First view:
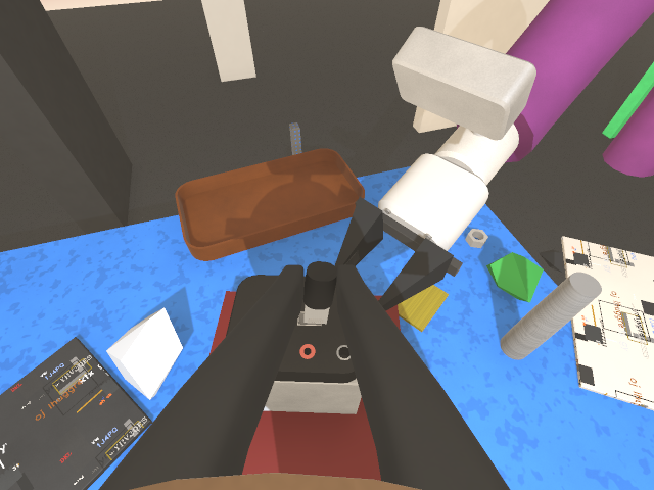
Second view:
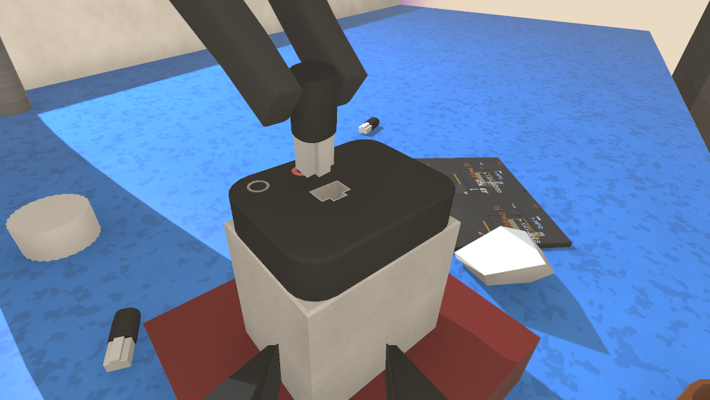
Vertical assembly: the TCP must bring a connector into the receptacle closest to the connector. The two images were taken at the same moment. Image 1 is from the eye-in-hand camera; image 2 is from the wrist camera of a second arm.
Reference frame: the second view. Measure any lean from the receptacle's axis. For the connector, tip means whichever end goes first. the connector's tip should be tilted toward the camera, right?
yes
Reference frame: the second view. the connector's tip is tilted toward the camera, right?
no
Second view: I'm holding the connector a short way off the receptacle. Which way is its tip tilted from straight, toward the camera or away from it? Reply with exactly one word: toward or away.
away
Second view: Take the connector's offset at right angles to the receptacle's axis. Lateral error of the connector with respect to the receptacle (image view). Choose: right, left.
Left
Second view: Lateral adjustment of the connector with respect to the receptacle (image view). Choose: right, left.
Right
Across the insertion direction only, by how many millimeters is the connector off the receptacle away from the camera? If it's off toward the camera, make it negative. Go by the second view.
+1 mm
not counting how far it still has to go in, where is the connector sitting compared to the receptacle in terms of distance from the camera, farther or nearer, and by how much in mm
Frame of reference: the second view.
farther, 1 mm
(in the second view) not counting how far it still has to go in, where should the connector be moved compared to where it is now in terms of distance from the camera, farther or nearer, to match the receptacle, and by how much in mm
nearer, 1 mm
